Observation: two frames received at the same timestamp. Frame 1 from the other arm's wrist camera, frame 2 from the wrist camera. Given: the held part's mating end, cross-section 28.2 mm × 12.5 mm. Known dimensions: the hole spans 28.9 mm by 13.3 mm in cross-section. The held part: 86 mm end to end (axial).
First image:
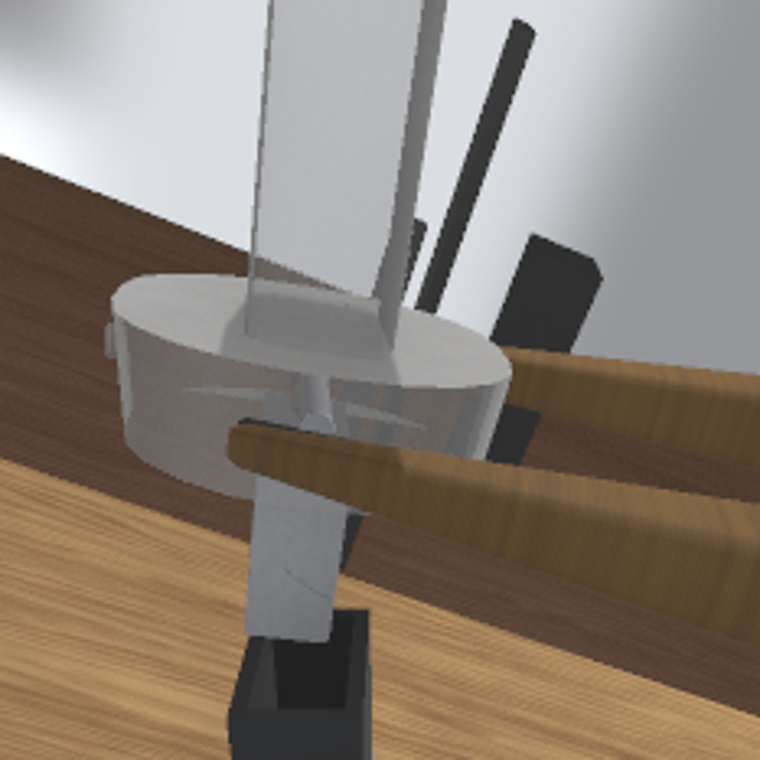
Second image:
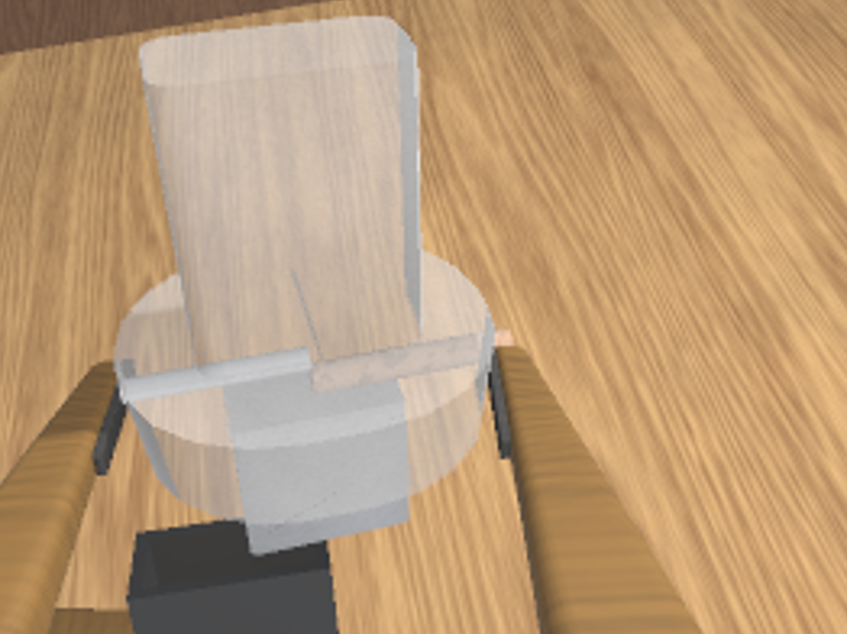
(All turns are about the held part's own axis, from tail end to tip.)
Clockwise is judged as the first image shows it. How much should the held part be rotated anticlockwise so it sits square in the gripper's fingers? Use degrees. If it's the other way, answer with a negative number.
-13
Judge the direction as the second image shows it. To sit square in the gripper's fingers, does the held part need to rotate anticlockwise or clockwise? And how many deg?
clockwise, 13°
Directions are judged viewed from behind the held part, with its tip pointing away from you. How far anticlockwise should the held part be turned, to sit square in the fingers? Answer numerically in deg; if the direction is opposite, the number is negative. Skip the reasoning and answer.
-13
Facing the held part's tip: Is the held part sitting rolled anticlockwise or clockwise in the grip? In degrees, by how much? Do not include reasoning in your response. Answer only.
clockwise, 13°
